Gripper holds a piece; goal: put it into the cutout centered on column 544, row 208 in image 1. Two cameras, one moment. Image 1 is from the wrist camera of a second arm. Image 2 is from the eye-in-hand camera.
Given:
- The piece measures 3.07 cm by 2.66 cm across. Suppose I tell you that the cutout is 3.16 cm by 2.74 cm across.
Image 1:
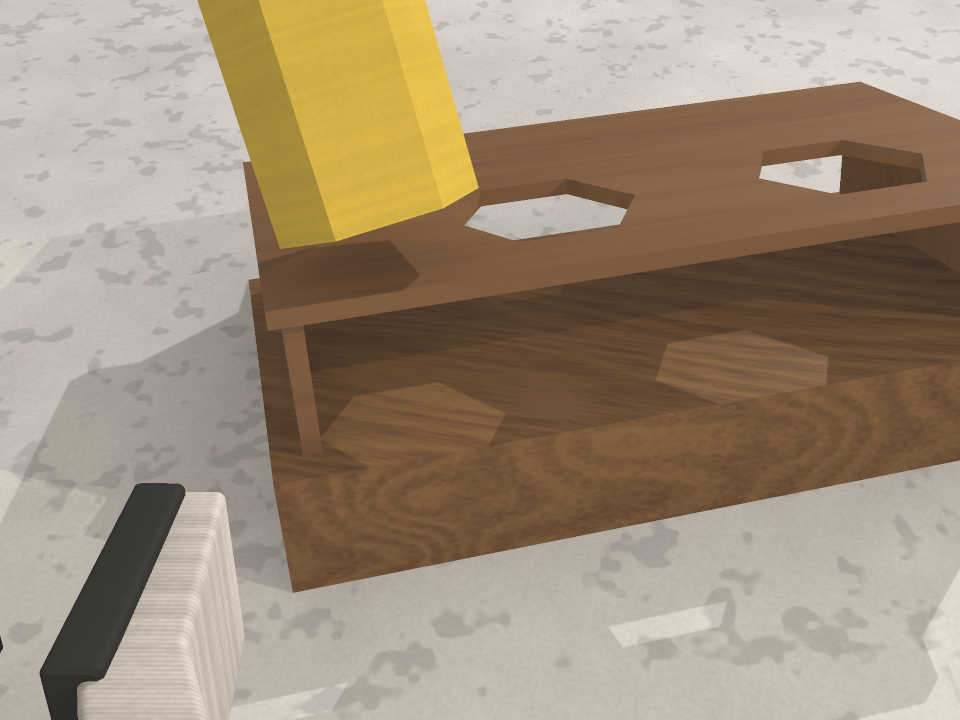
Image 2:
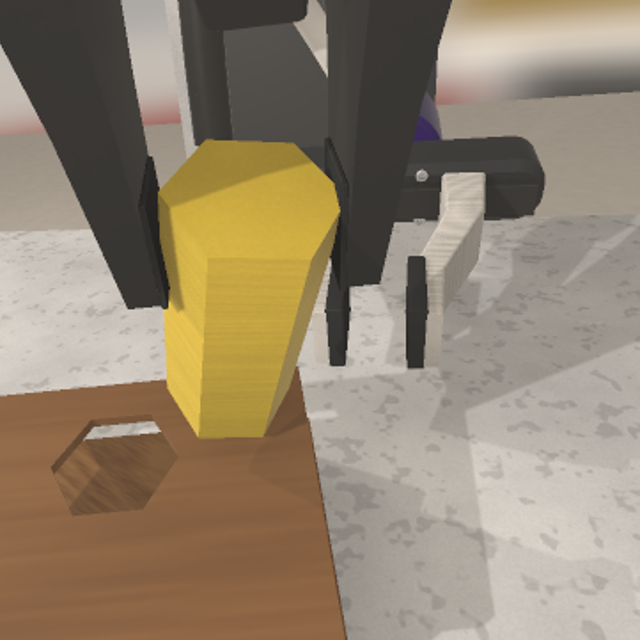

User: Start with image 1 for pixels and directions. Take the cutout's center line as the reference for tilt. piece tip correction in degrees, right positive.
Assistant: -12
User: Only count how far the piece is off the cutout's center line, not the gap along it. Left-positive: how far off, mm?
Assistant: 25.7 mm
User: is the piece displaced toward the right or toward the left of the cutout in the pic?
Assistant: toward the left
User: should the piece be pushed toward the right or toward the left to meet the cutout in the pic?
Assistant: toward the right
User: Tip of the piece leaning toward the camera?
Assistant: Yes
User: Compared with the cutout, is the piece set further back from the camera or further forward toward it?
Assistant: Further forward
